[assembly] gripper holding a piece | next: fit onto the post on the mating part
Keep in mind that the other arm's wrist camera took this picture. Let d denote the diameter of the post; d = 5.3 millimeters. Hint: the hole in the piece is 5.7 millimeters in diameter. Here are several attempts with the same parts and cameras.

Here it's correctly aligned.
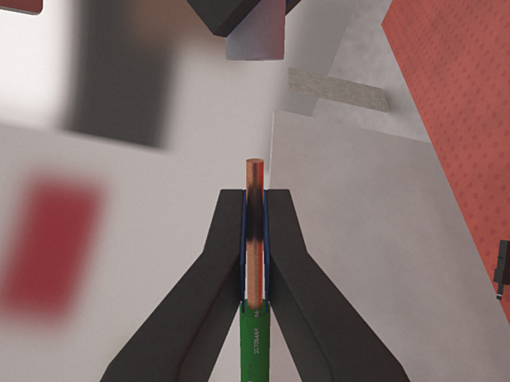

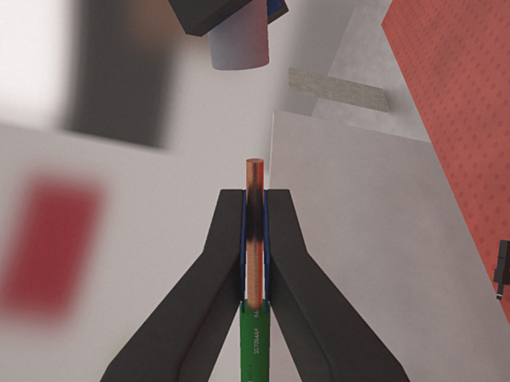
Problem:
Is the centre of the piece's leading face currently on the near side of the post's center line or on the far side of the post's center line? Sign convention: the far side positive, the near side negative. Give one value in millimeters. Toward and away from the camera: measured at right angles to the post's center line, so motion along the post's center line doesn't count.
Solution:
+1

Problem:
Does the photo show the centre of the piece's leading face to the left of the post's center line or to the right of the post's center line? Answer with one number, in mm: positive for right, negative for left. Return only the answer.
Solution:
-4

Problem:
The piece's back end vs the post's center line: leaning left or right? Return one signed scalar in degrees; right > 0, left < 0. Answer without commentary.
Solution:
-4

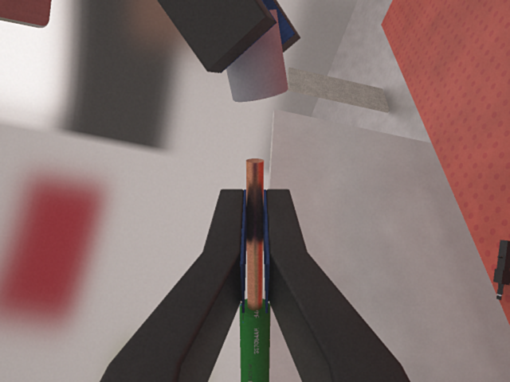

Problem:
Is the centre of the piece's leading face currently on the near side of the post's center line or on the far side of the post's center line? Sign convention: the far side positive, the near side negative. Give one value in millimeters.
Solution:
0

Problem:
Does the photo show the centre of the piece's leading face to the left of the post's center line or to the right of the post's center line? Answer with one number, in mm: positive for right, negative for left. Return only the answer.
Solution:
+2

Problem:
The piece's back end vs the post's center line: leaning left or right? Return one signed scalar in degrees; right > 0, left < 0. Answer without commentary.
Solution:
-11

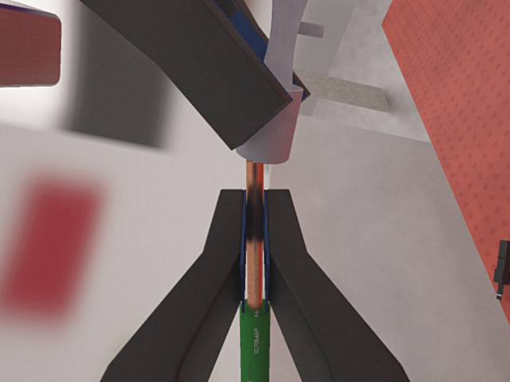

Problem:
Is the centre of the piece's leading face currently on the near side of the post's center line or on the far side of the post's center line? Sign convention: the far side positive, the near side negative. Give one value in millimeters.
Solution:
-2

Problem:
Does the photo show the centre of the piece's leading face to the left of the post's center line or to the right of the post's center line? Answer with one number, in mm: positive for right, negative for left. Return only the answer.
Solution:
+2

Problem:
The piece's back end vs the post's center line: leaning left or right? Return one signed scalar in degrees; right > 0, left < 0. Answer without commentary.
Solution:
+9

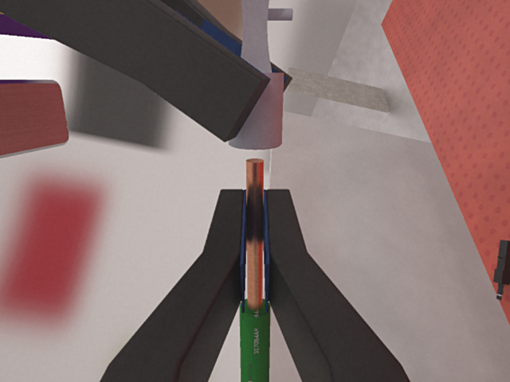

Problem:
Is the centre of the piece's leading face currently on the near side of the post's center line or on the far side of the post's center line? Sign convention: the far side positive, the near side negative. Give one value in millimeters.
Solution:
0

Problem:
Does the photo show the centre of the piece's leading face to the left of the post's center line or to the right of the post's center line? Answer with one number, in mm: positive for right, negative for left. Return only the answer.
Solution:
0

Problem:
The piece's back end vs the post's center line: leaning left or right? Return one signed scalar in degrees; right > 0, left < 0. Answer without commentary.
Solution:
0

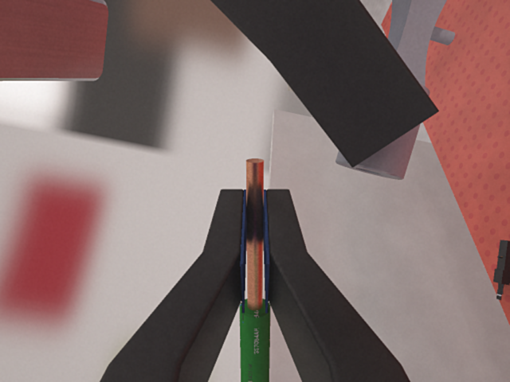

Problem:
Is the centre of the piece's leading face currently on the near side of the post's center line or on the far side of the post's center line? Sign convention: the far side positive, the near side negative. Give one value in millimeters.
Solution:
-17

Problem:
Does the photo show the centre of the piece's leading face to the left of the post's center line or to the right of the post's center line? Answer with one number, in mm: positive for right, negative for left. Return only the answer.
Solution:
+29

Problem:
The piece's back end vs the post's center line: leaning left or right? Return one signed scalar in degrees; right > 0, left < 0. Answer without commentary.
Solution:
+13

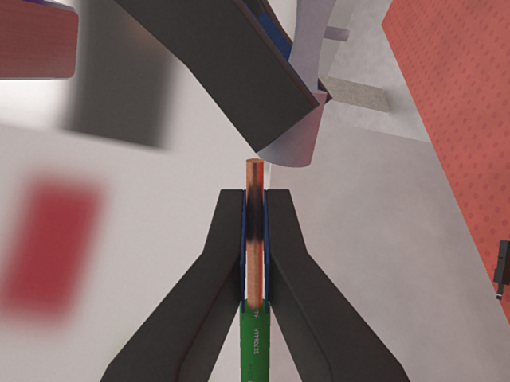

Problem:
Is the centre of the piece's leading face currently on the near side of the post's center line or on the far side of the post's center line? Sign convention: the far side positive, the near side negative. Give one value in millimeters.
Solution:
-3

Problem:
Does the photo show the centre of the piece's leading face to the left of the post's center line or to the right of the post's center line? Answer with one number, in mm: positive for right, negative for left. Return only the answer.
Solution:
+8

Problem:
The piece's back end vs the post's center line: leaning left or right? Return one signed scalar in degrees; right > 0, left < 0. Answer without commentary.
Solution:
+9

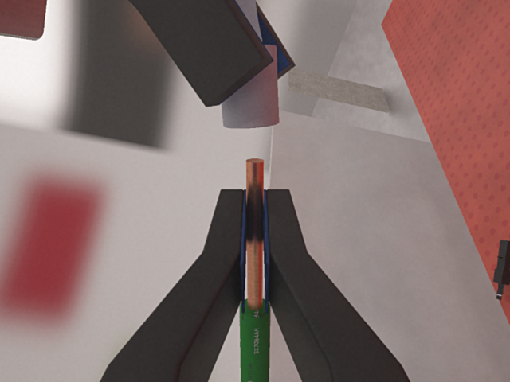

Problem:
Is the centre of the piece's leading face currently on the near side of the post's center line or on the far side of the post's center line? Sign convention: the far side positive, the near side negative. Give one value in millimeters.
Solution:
-2

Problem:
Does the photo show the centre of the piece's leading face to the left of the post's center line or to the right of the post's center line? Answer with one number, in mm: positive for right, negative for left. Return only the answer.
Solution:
-1

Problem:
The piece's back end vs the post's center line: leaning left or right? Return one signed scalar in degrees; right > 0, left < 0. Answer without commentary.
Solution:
-4
